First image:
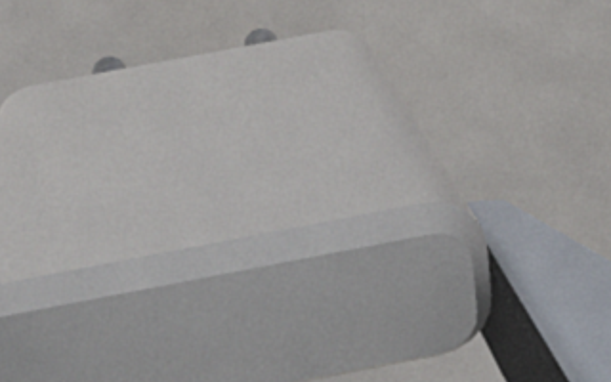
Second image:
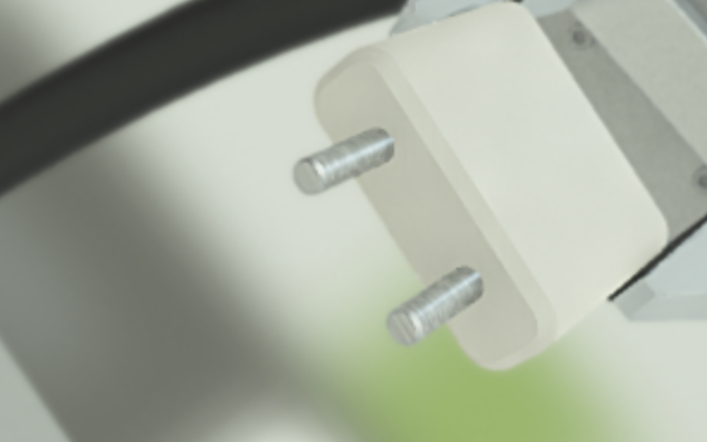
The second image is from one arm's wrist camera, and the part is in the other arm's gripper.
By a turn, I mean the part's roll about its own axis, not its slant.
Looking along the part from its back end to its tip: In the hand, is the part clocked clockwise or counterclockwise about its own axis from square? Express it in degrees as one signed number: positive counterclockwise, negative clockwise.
+8
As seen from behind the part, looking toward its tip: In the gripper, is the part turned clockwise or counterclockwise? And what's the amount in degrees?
counterclockwise, 8 degrees
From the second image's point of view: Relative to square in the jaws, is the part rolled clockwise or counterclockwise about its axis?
clockwise
